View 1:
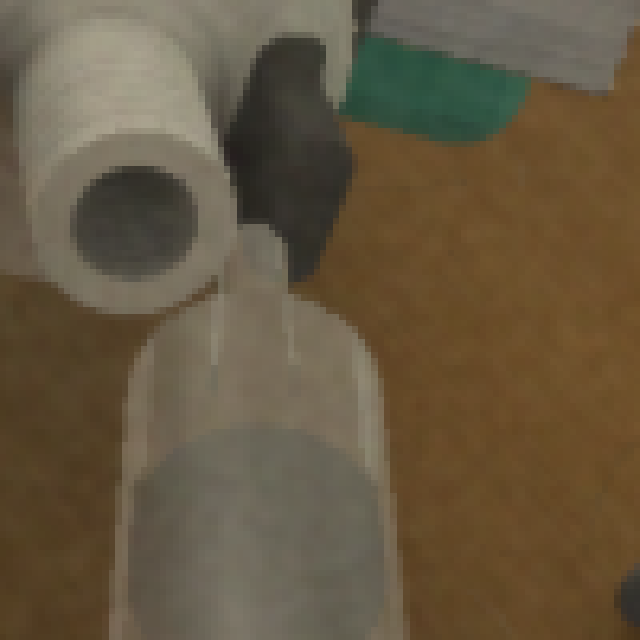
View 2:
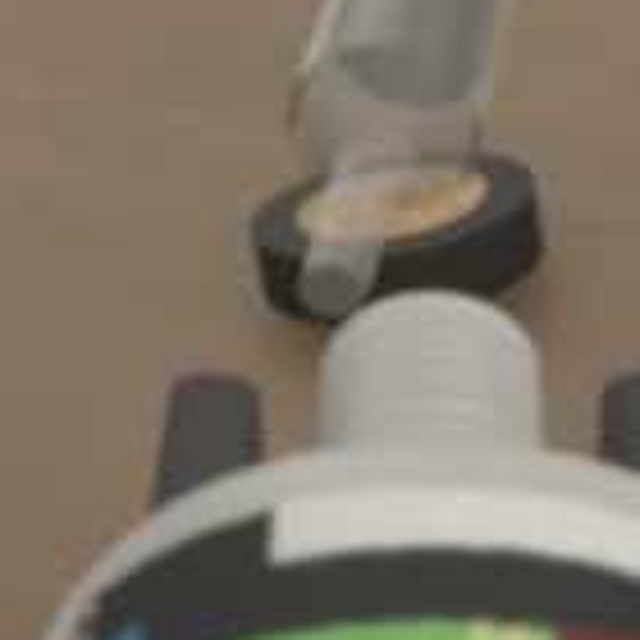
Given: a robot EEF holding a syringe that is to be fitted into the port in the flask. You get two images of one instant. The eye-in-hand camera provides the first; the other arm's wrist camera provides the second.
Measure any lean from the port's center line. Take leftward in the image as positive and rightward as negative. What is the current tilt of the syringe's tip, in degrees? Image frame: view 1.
-7°

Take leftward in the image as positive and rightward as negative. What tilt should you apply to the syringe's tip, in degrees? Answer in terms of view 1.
7°

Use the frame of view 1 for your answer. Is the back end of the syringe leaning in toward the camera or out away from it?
toward

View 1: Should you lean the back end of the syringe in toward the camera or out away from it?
away

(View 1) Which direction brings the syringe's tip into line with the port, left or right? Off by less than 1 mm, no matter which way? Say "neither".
left

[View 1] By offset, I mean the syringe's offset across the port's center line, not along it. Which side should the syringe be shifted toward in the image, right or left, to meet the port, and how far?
Left, 7.7 mm
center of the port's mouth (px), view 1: (135, 223)
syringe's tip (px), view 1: (252, 252)
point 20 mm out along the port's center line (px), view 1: (167, 352)
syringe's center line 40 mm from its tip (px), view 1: (256, 532)
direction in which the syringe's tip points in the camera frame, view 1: [0.03, -0.23, 0.97]
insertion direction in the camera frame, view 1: [-0.11, -0.26, 0.96]
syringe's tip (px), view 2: (331, 291)
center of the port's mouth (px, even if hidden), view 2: (430, 378)
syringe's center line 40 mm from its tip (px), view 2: (412, 38)
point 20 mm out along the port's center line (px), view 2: (429, 223)
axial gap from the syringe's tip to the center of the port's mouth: 6.7 mm
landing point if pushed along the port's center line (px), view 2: (327, 346)
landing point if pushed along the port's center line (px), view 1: (239, 212)

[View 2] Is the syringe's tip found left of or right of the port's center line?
left

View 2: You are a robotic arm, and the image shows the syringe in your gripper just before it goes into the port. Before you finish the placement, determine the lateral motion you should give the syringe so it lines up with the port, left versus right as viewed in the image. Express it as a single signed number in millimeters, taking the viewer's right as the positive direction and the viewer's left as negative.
+7.4 mm
